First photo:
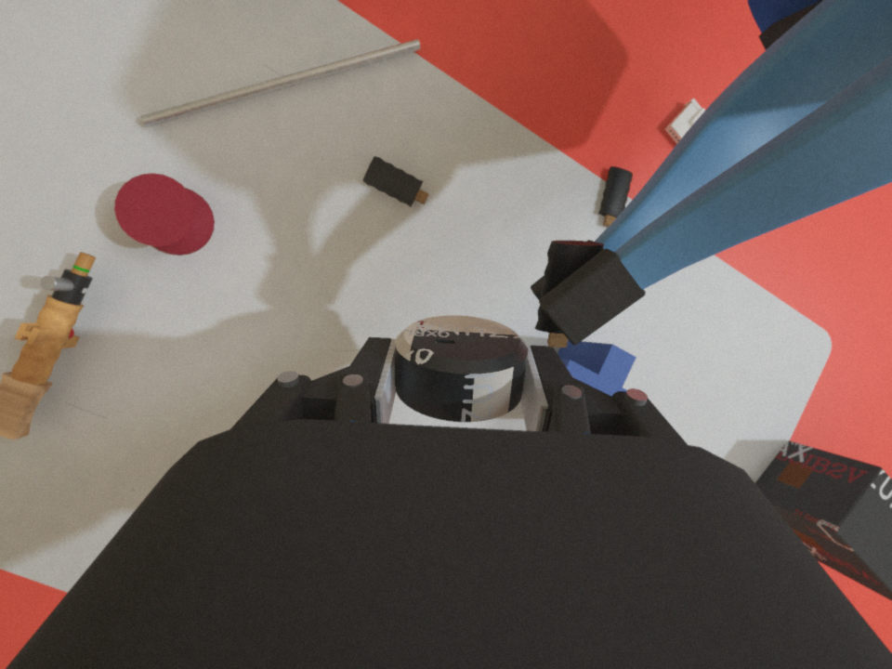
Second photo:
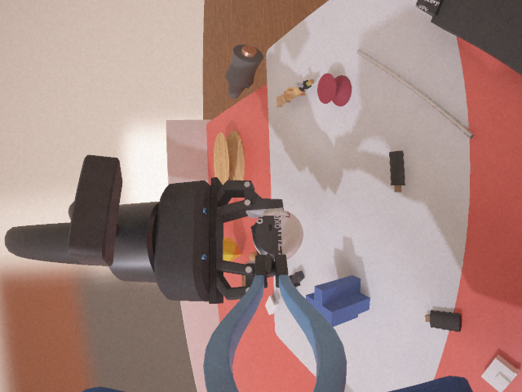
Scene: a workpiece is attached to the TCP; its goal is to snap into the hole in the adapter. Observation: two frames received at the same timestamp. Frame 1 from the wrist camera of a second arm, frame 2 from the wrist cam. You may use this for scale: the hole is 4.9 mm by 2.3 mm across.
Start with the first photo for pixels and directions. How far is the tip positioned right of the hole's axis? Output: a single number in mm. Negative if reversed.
29
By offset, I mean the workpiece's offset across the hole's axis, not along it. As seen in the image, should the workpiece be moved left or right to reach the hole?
Left
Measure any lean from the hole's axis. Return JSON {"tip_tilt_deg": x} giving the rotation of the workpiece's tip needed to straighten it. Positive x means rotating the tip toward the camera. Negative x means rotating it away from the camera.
{"tip_tilt_deg": 7}
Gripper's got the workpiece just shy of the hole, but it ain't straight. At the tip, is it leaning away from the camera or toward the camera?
Away
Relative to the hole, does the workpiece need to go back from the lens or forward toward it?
Forward toward the lens, 5 mm.
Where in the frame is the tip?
(556, 345)
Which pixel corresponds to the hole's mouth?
(445, 341)
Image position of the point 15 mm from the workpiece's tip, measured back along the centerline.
(567, 293)
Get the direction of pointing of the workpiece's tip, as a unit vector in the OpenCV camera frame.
[-0.04, 0.87, 0.49]
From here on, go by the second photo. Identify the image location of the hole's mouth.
(270, 227)
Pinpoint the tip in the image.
(273, 268)
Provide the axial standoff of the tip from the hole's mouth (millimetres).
0 mm
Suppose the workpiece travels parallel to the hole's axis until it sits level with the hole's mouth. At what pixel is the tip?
(273, 268)
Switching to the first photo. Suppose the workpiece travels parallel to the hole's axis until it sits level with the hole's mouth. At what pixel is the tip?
(556, 346)
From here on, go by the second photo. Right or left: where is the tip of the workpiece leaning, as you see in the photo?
right
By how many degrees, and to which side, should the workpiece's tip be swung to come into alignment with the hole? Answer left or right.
7 degrees, left
